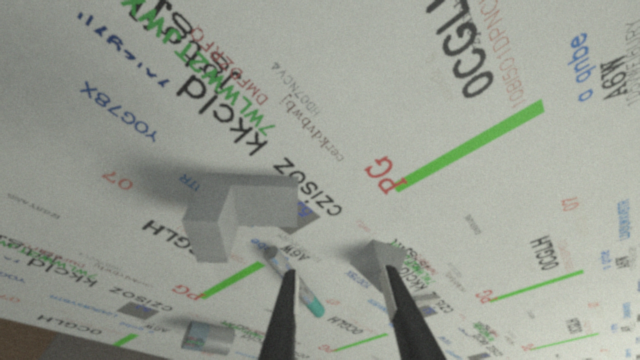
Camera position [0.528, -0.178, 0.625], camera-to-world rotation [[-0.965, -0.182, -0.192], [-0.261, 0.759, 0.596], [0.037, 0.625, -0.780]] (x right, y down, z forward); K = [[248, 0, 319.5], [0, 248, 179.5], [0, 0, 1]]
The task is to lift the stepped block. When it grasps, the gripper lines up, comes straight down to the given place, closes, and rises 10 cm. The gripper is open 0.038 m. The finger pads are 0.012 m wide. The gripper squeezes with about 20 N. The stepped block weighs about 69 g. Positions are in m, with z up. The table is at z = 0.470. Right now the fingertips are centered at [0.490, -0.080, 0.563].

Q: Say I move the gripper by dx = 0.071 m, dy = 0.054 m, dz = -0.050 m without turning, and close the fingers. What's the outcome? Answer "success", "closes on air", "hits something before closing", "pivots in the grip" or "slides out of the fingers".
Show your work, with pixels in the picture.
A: Open fingertips: [182, 237] and [238, 235]
Their height above the table: 0.044 m
Way in: clear.
The fingers overlap it by 0.005 m from their tips.
Width at the pads: 0.022 m
Once gripped, the pads press on it head-on.
Weight: about 69 g
Center of mass: [237, 210], 0.013 m horizontally from the middle of where it's gripped
The pads can hold that.
Answer: success
